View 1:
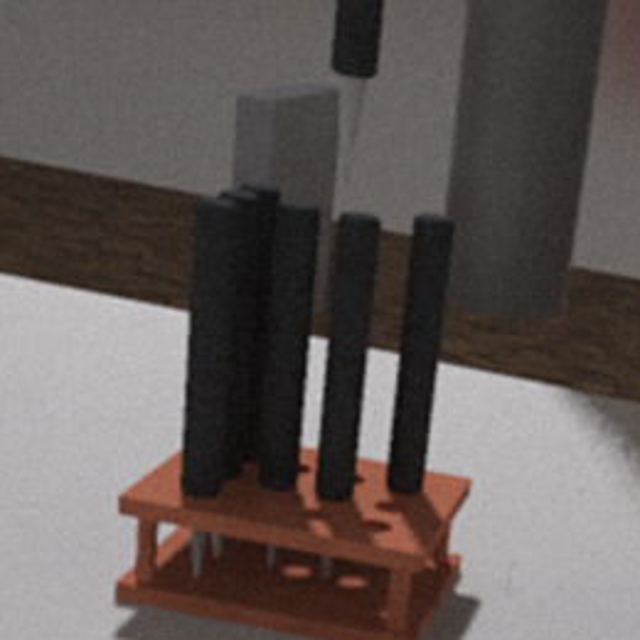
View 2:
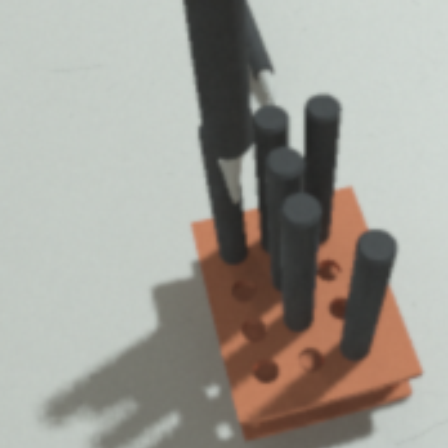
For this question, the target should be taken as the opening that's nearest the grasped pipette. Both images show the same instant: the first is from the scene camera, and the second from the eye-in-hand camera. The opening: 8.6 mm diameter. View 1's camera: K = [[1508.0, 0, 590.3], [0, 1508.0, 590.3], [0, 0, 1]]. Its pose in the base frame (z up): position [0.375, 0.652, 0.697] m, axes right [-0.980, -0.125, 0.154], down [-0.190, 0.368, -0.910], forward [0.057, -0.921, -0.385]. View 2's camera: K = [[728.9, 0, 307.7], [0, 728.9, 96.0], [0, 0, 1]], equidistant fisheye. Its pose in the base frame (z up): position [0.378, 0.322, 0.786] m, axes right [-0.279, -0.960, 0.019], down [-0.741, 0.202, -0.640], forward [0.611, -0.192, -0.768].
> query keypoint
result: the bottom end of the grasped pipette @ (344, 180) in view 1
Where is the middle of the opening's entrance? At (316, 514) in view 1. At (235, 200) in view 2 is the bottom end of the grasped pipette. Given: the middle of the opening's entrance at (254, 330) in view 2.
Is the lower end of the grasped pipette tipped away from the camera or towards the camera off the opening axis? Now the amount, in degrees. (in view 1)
0°
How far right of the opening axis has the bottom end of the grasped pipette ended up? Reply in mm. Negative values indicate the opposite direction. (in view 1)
-0.6
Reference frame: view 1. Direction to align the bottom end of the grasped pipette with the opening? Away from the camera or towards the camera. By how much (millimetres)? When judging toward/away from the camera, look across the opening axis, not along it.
Away, 0.6 mm
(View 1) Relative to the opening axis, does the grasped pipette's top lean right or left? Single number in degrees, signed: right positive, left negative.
0
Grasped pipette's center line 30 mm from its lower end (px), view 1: (356, 41)
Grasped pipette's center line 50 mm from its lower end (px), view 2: (219, 52)
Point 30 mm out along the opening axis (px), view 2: (250, 293)
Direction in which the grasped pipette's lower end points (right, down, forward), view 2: [-0.02, 0.64, 0.77]
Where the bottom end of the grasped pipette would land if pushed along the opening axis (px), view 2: (252, 329)
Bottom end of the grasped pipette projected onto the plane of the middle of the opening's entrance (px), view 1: (314, 515)
